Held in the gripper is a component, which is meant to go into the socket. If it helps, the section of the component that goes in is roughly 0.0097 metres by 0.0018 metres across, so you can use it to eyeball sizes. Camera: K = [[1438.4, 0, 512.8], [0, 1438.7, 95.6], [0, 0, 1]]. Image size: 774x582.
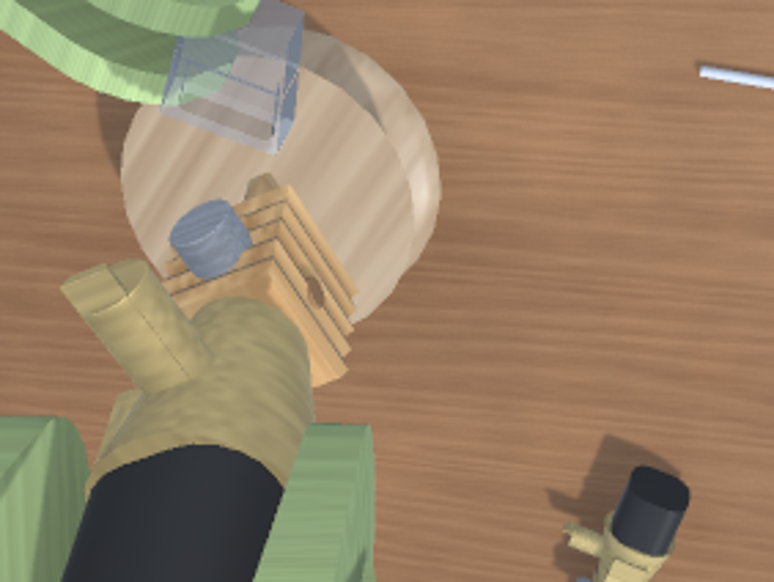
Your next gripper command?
Swing the component's tail end 4° right, pivoting on its leading end. Roll it 38° counterclockwise, as seen from its tail end. Move the component 6.4 mm left and 3.1 mm toward the camera. Then slide it straight in.
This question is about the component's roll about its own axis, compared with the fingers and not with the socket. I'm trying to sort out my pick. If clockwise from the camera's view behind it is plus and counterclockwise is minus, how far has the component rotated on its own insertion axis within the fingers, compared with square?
-26°
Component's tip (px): (282, 203)
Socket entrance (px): (227, 117)
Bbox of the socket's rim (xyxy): [178, 93, 275, 140]
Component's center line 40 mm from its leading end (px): (209, 520)
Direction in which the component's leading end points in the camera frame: [0.00, -0.52, 0.85]
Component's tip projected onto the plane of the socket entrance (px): (287, 149)
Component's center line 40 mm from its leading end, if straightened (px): (251, 526)
